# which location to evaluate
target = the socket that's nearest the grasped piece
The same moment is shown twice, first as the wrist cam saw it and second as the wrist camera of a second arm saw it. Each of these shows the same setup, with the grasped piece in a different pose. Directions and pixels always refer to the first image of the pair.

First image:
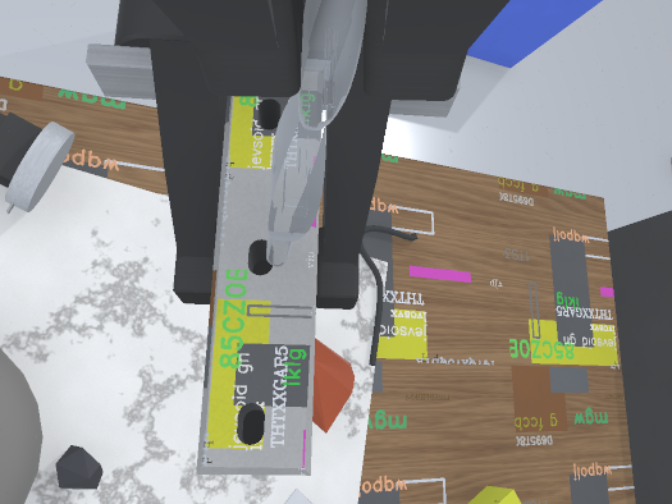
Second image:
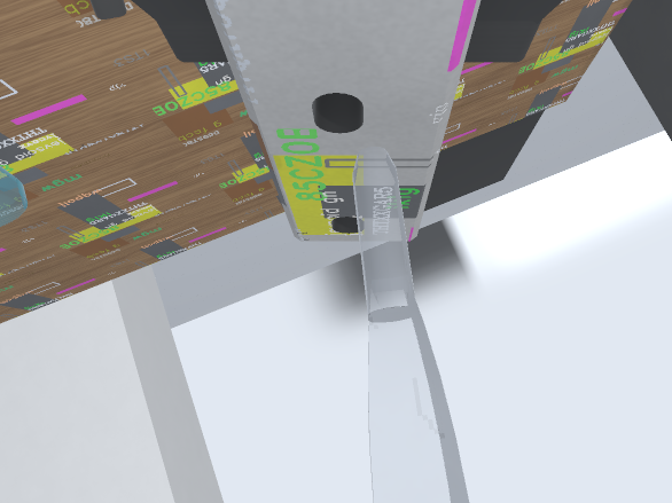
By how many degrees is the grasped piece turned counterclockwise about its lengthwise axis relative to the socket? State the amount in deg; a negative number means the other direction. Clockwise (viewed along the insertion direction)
0
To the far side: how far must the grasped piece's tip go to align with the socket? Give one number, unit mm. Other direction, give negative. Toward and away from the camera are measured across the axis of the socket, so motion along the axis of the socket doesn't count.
1.3
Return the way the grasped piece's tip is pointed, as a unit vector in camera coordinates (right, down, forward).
[-0.20, 0.29, 0.93]

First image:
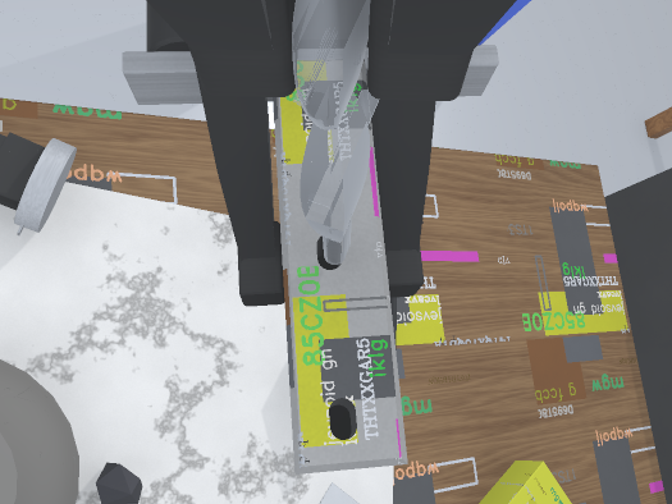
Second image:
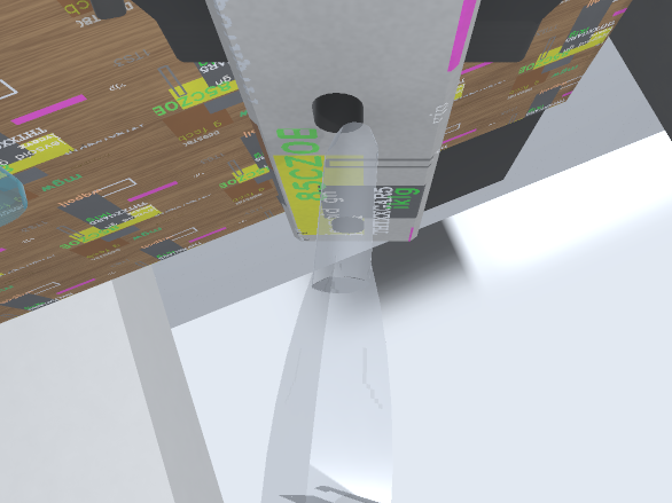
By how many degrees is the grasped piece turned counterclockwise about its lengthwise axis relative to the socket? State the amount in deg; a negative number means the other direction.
-26
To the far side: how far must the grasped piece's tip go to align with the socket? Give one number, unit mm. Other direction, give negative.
0.5
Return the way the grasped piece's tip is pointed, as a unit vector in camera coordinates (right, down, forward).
[-0.02, 0.29, 0.96]
